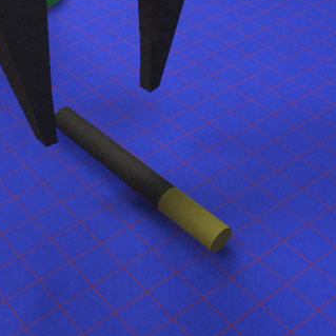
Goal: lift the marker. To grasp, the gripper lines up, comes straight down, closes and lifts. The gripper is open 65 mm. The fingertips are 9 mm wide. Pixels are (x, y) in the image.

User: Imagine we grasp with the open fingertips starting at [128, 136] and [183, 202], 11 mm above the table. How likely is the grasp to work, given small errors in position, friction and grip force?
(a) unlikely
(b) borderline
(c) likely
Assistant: a
